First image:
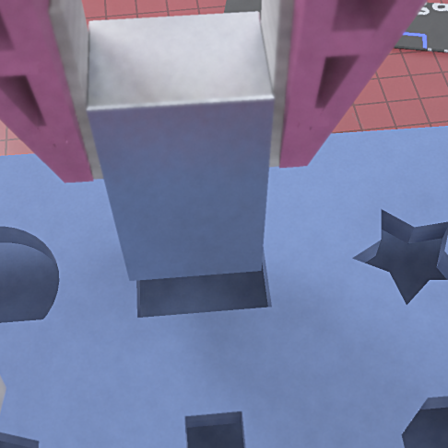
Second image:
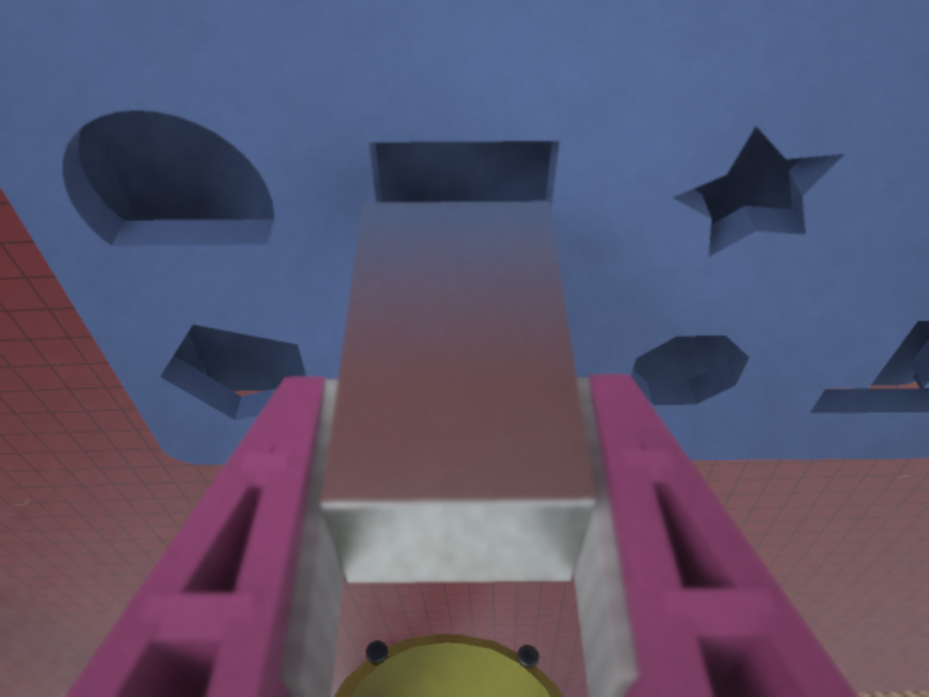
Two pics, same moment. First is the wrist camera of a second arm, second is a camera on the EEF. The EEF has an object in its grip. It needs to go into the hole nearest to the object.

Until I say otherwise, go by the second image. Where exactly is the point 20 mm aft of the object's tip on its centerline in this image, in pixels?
(457, 367)

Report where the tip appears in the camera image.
(456, 251)

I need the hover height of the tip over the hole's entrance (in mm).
11.4 mm

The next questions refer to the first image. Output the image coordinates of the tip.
(192, 237)

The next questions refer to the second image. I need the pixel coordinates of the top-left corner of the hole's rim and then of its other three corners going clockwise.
(368, 142), (559, 140), (546, 248), (381, 250)

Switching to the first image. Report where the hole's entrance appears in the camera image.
(201, 269)

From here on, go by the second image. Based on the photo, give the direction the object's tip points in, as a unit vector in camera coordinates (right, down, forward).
[-0.01, -0.75, 0.66]

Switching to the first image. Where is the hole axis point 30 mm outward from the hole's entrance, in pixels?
(194, 171)

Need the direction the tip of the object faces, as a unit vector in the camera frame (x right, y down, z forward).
[-0.01, 0.52, 0.85]

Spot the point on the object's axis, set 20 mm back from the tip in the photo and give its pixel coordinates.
(186, 166)

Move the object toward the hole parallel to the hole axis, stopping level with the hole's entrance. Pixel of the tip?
(195, 270)

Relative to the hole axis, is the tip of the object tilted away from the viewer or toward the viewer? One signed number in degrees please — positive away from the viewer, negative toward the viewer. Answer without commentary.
0

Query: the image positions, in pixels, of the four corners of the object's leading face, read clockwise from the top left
(128, 206), (251, 197), (261, 271), (129, 281)

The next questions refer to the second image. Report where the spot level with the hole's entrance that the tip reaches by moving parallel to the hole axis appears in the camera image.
(456, 199)

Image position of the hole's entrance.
(464, 199)
